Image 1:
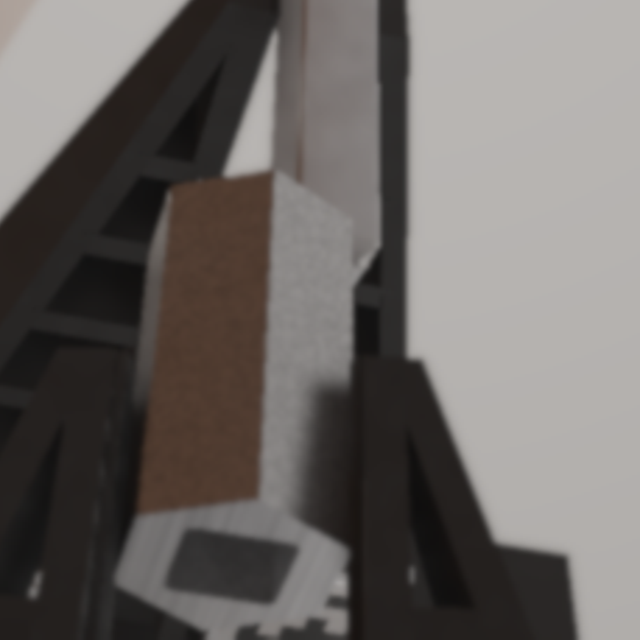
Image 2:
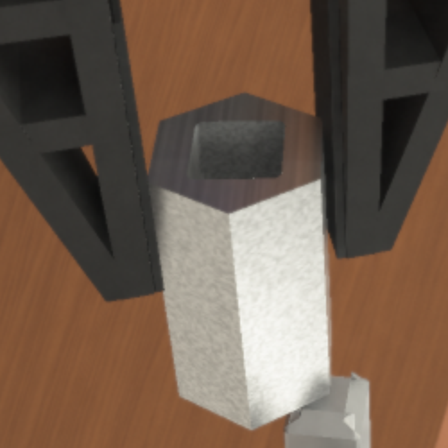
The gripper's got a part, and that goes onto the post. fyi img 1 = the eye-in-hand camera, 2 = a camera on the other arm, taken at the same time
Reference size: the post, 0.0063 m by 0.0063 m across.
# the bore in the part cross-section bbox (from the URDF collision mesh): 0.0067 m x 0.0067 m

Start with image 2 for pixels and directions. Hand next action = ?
Twist the part 8 degrees clockwise, as seen from its rear end. Shift the part 5.5 mm right and 3.8 mm to the near side. Then push it straight on.
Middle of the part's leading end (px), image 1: (249, 232)
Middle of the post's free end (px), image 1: (321, 275)
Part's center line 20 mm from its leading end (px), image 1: (233, 515)
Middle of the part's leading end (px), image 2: (257, 363)
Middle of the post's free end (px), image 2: (326, 394)
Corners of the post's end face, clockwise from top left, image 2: (300, 367), (361, 372), (353, 422), (289, 416)
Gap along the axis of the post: 0.2 mm
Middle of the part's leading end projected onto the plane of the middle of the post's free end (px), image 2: (257, 365)
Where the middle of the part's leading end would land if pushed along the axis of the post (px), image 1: (250, 230)

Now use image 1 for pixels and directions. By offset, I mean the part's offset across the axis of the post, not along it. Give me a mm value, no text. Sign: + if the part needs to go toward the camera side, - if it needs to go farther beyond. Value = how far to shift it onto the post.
-4.4

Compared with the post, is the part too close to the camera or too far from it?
Too close
